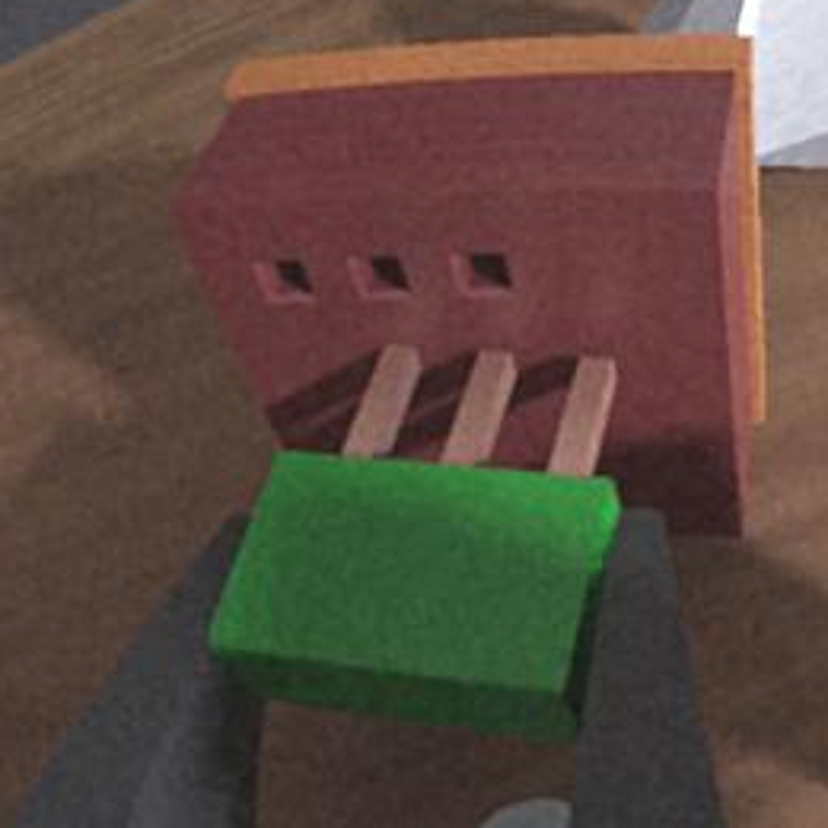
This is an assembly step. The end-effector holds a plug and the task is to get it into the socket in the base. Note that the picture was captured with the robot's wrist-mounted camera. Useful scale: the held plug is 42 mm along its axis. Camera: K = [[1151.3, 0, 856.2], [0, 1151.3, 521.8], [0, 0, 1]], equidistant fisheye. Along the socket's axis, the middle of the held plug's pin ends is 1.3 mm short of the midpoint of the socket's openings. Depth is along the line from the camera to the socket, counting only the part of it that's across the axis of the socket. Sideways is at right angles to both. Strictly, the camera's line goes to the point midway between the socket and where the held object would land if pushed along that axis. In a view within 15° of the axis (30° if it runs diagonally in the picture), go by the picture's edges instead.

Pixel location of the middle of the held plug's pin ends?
[498, 362]
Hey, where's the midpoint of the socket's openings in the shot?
[379, 278]
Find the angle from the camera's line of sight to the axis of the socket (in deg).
47.1
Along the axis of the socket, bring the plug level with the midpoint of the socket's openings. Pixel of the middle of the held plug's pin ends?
[500, 353]
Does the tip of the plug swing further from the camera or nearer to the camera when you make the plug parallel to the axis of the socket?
Further
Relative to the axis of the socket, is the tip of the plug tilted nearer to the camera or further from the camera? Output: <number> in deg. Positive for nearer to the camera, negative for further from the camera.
4.3
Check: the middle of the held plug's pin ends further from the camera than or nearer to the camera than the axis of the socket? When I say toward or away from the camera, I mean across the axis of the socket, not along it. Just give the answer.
Further
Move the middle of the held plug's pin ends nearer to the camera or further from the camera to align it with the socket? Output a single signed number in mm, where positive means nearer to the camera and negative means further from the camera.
5.7
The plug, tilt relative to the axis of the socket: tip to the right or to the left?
Right
